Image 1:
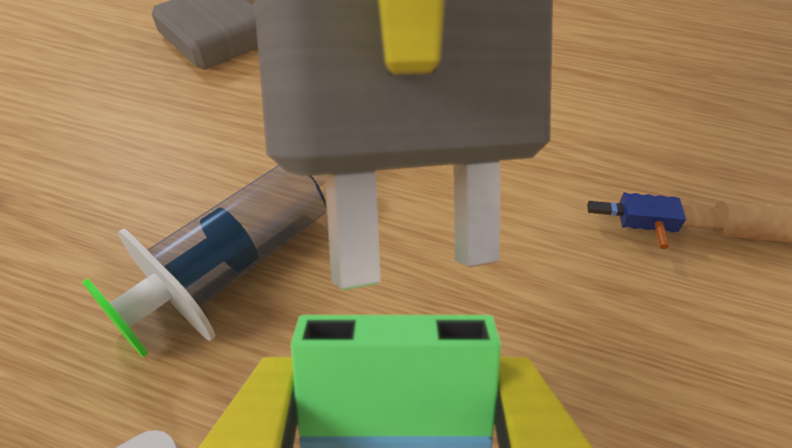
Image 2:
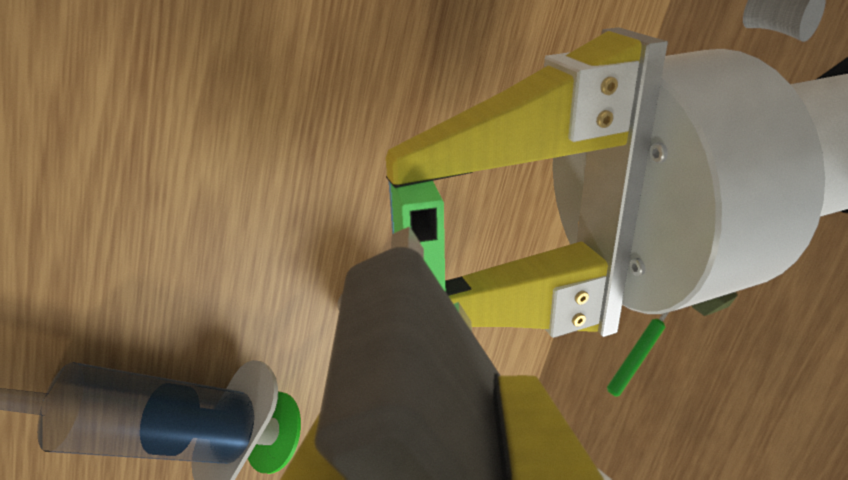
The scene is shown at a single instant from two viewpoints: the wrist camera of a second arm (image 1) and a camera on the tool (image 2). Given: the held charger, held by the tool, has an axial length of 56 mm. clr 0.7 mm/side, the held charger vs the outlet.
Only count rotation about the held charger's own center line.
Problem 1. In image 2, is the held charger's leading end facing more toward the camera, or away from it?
Away
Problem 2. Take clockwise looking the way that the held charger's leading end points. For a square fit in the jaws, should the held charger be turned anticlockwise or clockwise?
Clockwise
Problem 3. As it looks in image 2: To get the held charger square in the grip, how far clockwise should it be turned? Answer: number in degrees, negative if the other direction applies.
27
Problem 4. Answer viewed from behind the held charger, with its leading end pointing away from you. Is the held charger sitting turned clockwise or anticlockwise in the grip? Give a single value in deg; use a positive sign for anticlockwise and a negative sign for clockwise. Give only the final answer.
27
